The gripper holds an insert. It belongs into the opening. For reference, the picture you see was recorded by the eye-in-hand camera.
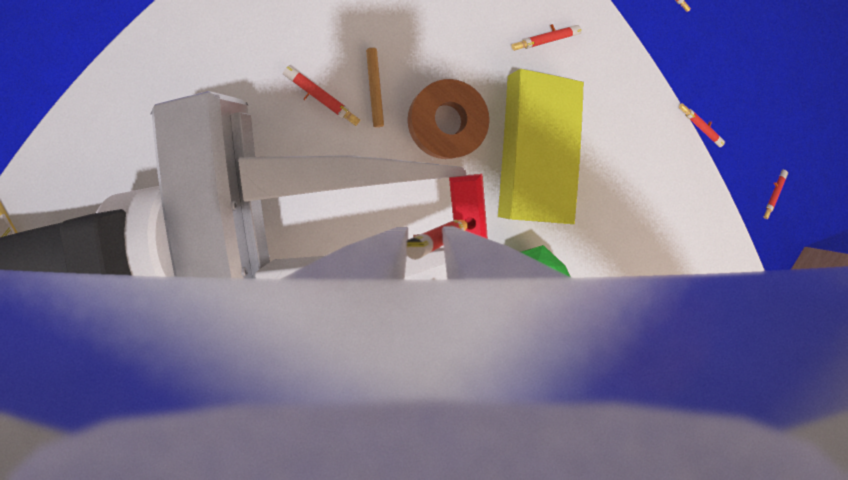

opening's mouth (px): (470, 223)
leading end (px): (461, 225)
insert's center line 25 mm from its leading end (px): (445, 233)
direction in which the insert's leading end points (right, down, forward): [0.35, -0.16, 0.92]

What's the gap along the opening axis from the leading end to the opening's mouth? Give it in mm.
Unclear when looking along the axis: probably 0 to 19 mm. A side view would help.
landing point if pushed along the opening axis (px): (464, 221)
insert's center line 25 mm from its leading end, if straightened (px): (455, 235)

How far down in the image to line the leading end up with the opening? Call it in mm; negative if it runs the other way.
+0.7

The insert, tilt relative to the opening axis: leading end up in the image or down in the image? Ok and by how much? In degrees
1° down

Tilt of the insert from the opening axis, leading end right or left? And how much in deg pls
10° right
